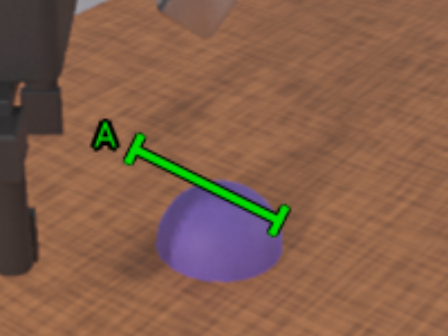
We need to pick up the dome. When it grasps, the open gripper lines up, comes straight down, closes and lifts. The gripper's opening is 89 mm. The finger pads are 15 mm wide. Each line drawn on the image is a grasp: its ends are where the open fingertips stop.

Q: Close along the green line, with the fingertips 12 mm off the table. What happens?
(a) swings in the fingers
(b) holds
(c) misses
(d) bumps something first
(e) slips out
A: d
